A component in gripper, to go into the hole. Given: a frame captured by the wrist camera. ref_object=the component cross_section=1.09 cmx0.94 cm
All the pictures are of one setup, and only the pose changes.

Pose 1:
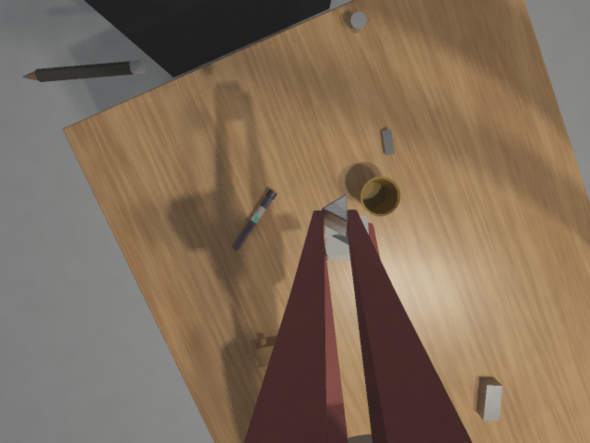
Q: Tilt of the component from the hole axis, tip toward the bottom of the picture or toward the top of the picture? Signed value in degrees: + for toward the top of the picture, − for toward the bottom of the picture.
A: 0
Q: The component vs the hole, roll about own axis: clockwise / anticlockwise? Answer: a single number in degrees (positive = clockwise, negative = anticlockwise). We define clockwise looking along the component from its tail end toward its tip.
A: 1
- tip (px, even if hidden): (337, 225)
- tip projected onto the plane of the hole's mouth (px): (336, 233)
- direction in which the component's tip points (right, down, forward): [0.11, 0.23, 0.97]

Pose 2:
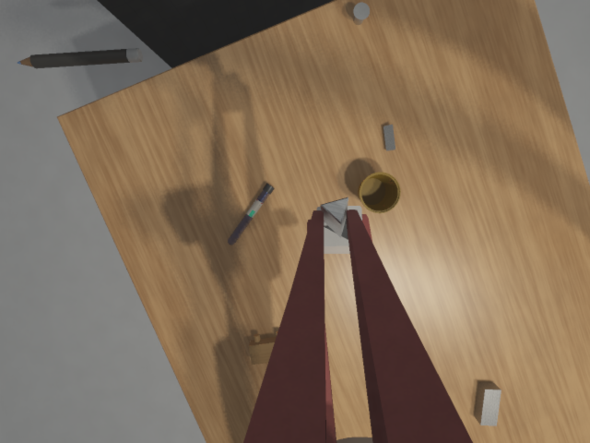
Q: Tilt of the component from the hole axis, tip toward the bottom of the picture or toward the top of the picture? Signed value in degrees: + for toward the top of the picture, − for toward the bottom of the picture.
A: 1
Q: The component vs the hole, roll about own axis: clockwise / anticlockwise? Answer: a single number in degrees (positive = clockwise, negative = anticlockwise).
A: 16
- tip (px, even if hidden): (337, 224)
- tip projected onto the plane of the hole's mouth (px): (336, 228)
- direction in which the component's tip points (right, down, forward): [0.12, 0.21, 0.97]

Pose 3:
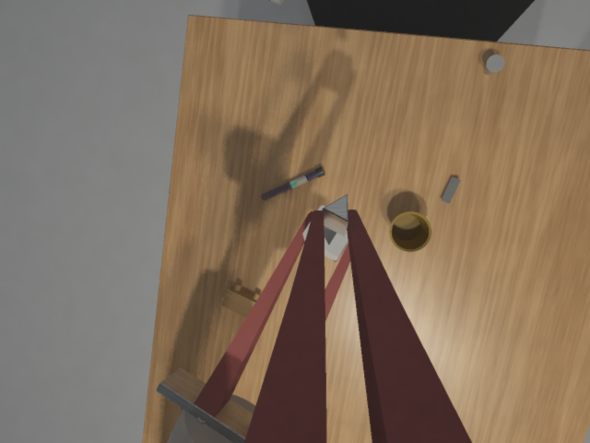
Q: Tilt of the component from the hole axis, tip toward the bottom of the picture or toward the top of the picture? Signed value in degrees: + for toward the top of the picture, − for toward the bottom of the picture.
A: 0
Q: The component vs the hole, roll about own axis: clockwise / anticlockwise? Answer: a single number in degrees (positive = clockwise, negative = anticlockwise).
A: -33
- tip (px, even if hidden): (337, 225)
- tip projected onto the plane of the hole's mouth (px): (335, 234)
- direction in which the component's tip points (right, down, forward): [0.08, 0.22, 0.97]

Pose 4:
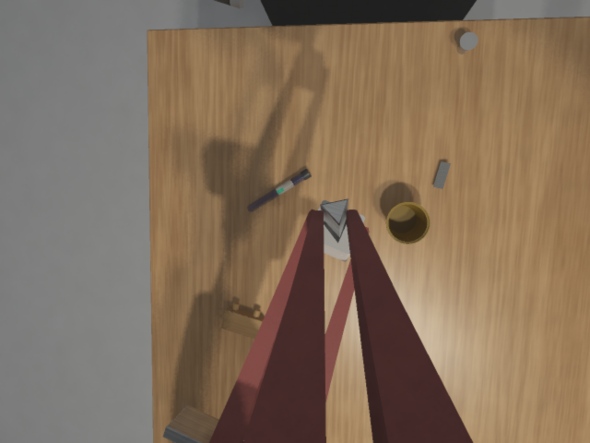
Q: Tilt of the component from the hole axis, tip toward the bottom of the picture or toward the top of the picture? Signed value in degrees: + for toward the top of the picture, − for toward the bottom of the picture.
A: 3
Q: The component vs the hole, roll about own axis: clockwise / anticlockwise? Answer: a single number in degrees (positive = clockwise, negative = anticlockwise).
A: -5
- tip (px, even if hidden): (336, 223)
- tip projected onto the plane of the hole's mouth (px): (336, 225)
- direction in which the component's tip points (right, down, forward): [0.12, 0.19, 0.97]

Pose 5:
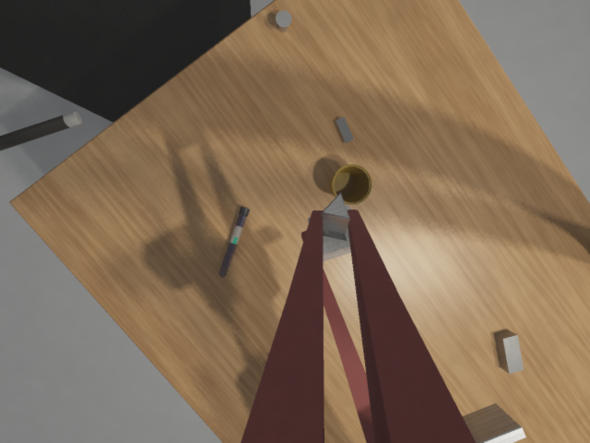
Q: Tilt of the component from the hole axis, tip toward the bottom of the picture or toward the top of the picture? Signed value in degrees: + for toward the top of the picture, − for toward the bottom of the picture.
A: 0
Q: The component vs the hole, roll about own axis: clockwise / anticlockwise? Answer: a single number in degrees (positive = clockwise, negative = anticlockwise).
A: 0
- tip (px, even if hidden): (335, 225)
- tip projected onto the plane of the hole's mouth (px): (334, 229)
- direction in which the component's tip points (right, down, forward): [0.08, 0.22, 0.97]
